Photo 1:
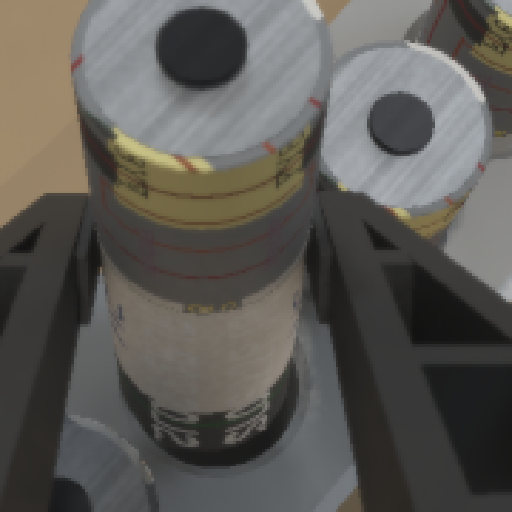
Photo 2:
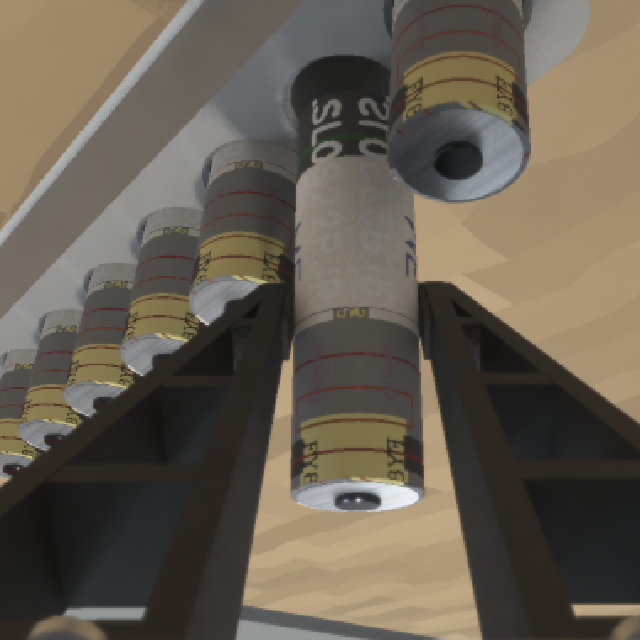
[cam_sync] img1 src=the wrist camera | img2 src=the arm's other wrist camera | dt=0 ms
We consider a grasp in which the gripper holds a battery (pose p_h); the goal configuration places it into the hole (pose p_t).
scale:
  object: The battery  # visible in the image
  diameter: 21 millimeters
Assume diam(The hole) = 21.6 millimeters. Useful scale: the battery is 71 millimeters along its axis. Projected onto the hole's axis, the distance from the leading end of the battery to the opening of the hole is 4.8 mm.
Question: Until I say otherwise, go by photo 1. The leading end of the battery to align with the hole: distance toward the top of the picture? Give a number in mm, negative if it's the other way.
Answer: -0.2
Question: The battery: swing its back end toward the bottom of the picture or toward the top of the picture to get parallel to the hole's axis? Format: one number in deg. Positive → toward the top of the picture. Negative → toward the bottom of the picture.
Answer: -7
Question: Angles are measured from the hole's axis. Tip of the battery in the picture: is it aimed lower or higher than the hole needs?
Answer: lower
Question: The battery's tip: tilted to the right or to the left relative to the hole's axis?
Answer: Right
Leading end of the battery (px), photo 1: [204, 371]
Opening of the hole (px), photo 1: [215, 382]
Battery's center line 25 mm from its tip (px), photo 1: [203, 287]
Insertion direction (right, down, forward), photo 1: [-0.05, 0.24, 0.97]
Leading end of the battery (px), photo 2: [354, 126]
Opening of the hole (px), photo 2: [347, 106]
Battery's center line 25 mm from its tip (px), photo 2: [355, 245]
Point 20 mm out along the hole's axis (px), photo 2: [340, 188]
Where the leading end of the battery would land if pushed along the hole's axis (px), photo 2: [356, 107]
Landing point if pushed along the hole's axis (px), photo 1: [202, 380]
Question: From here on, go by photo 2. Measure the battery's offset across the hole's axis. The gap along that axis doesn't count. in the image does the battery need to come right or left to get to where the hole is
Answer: left
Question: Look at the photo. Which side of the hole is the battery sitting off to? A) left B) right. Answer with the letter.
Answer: B
